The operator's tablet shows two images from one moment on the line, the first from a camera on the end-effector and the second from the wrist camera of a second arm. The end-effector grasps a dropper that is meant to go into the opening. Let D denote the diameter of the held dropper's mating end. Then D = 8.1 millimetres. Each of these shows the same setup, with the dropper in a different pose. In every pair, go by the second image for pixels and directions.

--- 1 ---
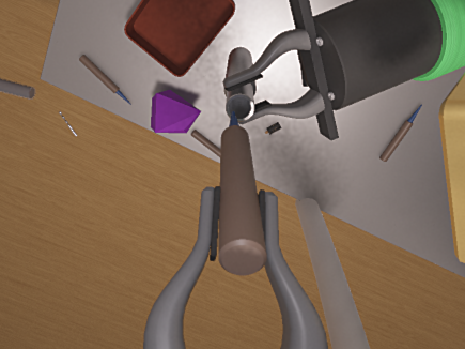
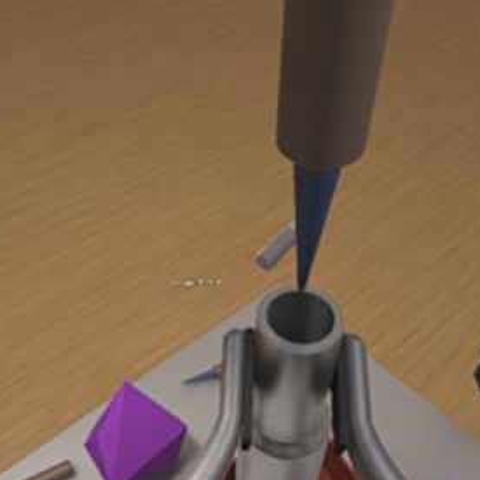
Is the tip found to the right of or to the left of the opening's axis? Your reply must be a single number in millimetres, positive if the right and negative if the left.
-1
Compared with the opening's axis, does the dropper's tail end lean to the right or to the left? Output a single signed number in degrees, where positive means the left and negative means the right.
1
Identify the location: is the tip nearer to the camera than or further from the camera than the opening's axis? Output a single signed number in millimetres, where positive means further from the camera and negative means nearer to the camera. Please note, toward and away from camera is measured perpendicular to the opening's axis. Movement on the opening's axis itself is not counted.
4
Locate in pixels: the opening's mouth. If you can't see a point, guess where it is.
[300, 316]

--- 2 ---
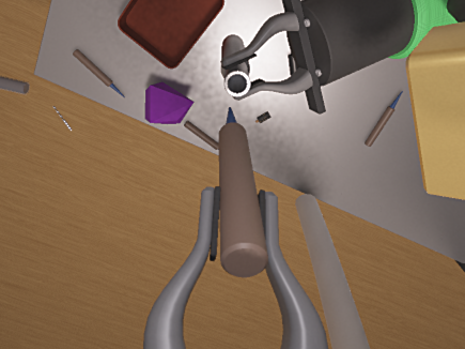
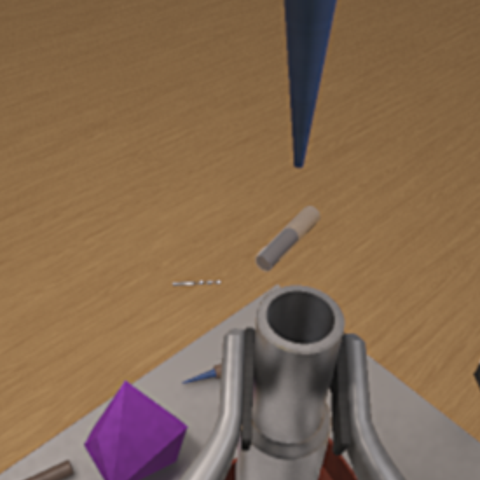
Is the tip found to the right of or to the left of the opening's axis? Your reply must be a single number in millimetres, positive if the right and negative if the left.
-4
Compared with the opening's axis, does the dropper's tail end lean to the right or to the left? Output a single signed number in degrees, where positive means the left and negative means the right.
2
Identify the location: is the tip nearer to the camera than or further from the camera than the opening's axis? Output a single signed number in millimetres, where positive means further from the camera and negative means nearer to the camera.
6
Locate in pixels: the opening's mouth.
[300, 316]

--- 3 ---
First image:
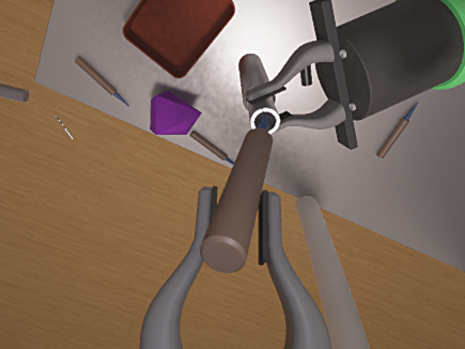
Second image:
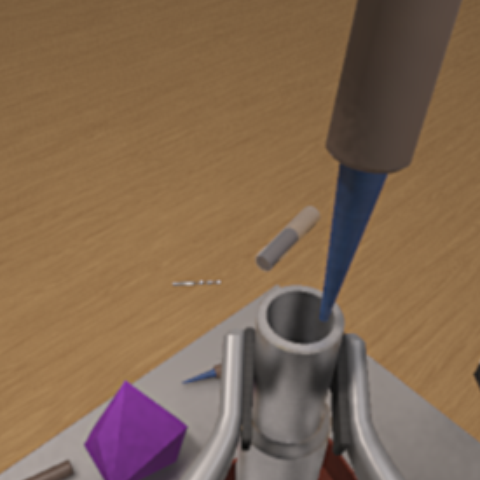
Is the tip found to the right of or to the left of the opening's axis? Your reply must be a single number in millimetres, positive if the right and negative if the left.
4
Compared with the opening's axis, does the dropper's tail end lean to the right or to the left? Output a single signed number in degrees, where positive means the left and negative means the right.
-3
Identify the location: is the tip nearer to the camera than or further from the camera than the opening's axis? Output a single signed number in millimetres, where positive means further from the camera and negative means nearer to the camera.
-1
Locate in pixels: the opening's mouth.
[300, 316]

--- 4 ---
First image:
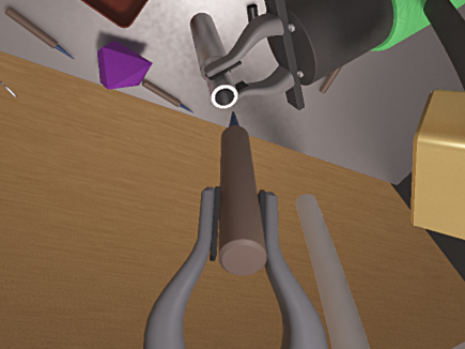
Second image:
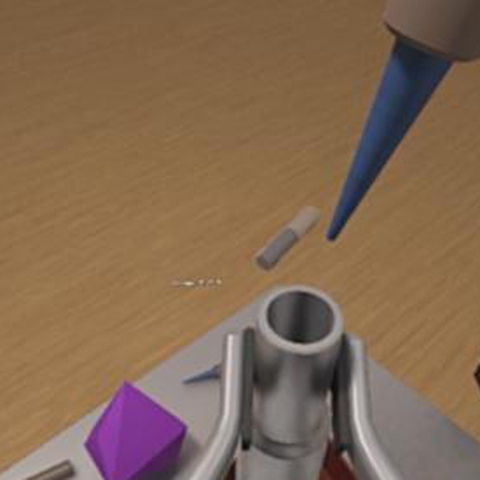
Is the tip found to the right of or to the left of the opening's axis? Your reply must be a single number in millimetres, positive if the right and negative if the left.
3
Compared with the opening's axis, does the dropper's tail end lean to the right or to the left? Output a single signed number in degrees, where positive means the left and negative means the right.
-14
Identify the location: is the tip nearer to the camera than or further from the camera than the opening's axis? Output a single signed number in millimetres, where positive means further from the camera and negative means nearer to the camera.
-2
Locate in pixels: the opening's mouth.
[300, 316]
